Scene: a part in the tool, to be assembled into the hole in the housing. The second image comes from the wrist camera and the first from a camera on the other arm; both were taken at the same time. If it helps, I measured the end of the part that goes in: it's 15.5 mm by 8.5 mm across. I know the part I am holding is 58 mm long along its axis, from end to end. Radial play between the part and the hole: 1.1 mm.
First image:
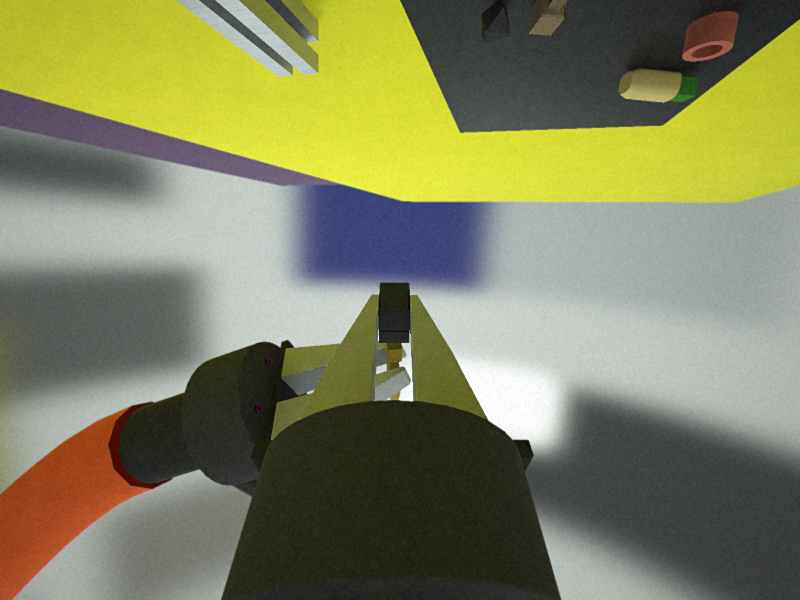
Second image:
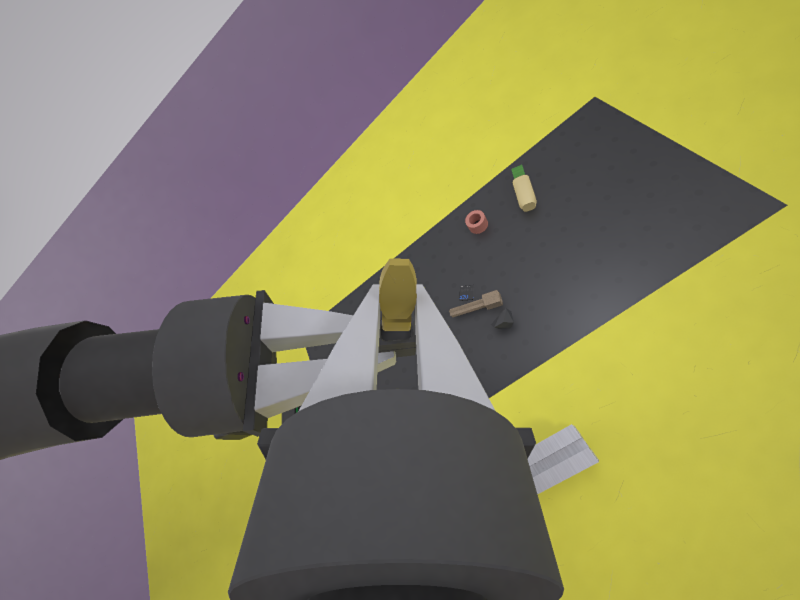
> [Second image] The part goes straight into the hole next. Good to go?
Not yet. Twist the part 7° counterclockwise, as seen from its tail end. Then push it straight in.

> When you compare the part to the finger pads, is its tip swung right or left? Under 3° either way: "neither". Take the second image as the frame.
neither

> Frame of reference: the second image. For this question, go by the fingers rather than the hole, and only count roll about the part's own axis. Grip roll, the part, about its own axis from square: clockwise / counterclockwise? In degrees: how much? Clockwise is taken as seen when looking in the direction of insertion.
0°
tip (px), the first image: (393, 339)
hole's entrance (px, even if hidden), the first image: (394, 328)
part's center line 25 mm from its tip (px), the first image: (393, 366)
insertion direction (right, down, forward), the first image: [0.02, -0.76, -0.66]
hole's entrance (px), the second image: (396, 330)
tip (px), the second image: (396, 324)
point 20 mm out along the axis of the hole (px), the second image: (396, 314)
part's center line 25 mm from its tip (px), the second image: (397, 302)
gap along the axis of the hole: 9.4 mm
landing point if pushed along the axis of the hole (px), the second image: (396, 331)
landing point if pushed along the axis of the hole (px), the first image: (393, 328)

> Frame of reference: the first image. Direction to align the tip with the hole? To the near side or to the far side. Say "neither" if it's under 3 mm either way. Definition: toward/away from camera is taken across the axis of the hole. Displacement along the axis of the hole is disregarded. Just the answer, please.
neither
